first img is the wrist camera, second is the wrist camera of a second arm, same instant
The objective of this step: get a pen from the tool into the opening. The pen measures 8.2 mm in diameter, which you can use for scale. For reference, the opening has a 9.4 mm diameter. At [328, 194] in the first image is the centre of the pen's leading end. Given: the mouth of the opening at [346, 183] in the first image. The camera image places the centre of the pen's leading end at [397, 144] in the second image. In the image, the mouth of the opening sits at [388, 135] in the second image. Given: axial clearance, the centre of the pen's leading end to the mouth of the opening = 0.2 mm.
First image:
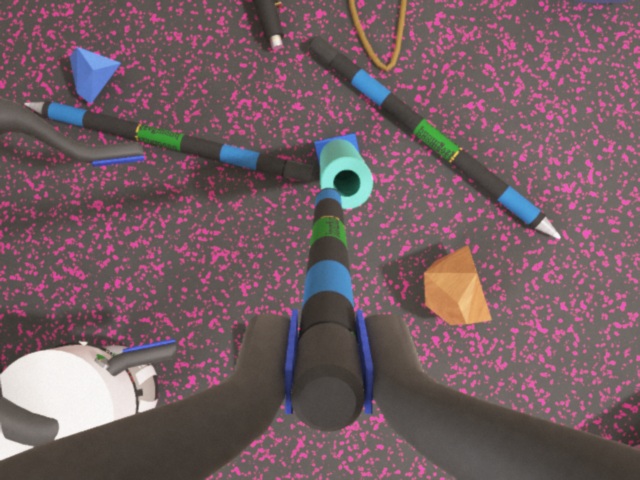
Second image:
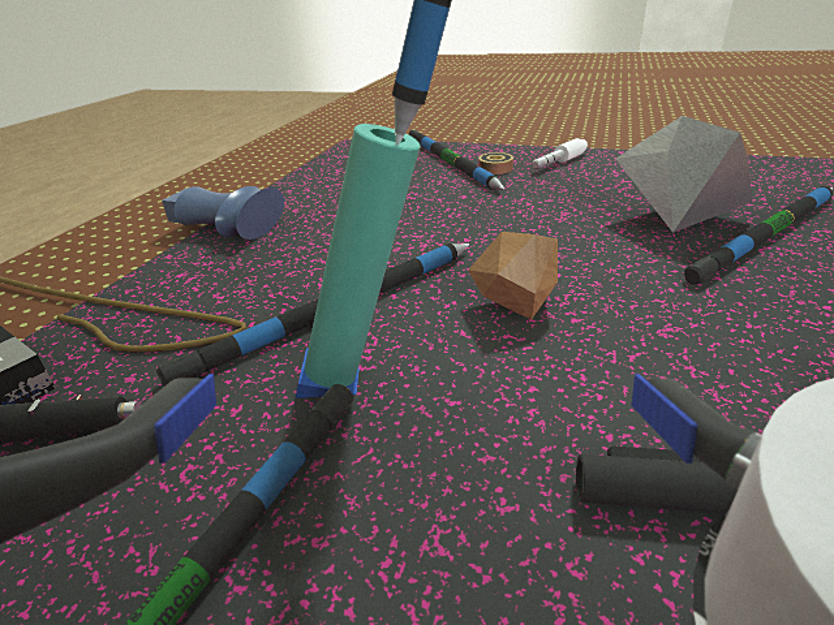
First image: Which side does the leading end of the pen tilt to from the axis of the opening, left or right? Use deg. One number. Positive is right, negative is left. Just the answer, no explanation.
0.9
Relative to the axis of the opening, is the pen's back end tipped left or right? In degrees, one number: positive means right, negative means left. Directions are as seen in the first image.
-0.9
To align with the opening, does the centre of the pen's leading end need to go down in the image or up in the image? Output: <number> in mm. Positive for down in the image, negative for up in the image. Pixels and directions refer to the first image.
-4
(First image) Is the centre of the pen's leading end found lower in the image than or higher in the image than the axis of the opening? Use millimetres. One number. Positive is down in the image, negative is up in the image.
4
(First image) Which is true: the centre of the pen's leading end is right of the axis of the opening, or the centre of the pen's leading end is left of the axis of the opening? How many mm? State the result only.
left, 6 mm
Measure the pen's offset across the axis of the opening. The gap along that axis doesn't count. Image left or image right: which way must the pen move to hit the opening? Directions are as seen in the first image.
Image right
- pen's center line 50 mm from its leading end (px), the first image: [328, 224]
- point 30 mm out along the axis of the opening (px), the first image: [351, 198]
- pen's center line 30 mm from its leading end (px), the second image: [430, 11]
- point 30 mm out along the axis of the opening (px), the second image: [419, 7]
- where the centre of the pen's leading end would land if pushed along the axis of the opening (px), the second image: [396, 145]
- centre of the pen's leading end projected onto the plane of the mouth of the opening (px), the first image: [328, 194]
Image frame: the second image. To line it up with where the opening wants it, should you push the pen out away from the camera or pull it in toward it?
Push out
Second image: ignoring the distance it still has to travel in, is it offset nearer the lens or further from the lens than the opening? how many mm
nearer the lens, 7 mm
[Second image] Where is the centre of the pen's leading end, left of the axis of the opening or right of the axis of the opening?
right
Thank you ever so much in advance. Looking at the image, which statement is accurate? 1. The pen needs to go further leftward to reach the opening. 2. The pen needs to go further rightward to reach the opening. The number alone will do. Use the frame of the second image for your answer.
1
